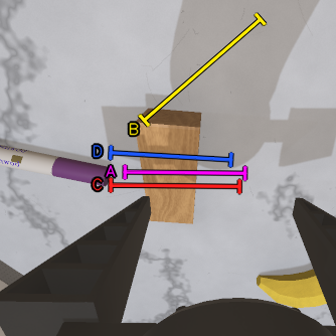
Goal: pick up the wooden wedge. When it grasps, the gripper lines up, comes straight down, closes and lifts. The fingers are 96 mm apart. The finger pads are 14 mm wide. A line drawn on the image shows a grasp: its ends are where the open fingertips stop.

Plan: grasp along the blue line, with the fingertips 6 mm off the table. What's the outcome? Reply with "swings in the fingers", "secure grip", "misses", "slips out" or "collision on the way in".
secure grip
